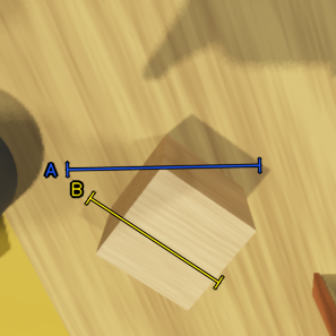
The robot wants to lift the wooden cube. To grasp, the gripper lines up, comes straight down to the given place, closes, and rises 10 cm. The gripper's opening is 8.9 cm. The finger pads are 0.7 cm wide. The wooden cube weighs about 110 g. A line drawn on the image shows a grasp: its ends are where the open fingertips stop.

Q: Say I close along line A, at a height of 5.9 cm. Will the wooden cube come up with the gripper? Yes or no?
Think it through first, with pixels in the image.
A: Open fingertips: (67, 169) and (259, 165)
Way in: clear.
Between the pads: nothing. They close 0.2 cm short of it.
Answer: No
